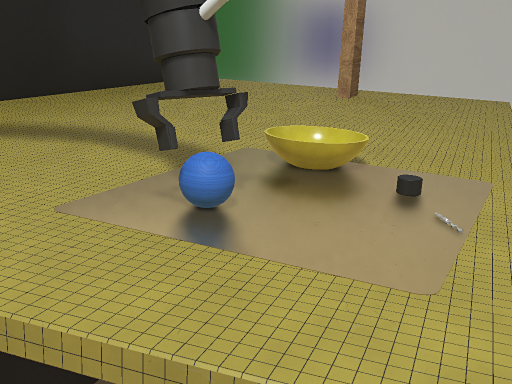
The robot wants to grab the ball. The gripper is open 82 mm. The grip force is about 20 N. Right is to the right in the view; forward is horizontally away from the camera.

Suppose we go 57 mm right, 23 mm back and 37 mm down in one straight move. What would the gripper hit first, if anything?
Nothing
